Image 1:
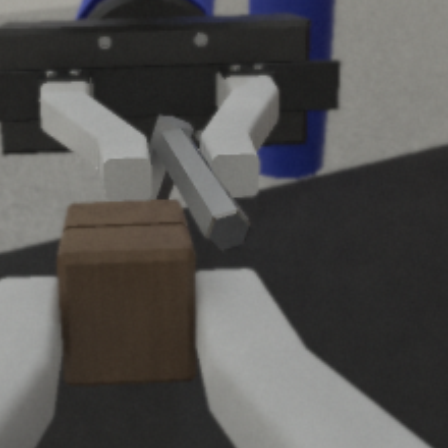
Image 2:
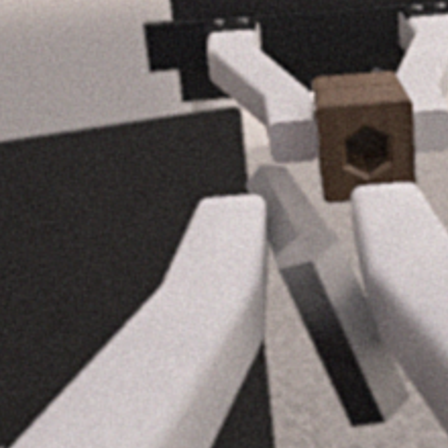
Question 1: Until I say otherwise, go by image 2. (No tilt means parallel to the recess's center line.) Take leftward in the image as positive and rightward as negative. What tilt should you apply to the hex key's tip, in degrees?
-9.0°
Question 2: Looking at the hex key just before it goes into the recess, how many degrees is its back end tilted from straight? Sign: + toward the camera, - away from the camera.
+7.4°
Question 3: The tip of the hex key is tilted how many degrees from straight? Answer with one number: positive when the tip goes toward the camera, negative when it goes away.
-7.4°
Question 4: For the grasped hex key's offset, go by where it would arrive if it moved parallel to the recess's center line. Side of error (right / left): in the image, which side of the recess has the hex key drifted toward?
Left
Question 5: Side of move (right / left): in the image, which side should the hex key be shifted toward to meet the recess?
Right
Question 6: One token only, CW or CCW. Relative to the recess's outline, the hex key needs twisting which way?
CW
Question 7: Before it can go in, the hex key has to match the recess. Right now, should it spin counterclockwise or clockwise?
clockwise
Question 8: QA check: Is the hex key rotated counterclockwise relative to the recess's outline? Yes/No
Yes
